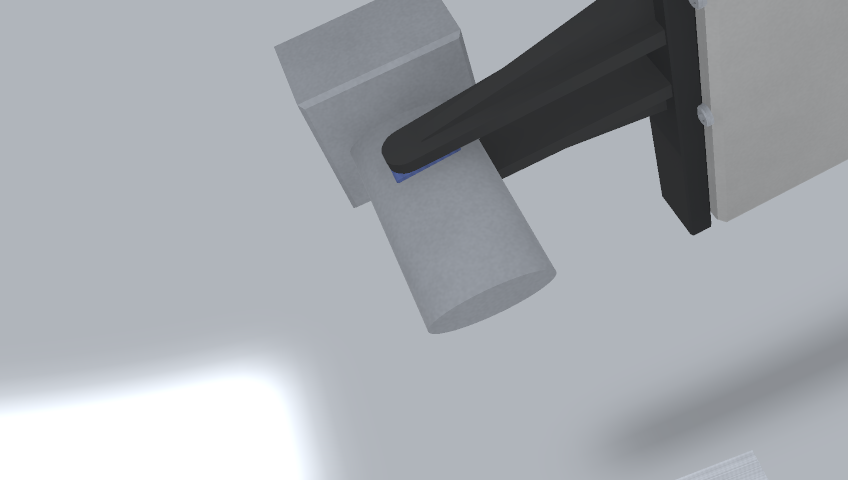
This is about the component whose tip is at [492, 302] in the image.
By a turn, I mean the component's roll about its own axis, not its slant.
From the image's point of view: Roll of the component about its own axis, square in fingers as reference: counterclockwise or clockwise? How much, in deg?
5° clockwise
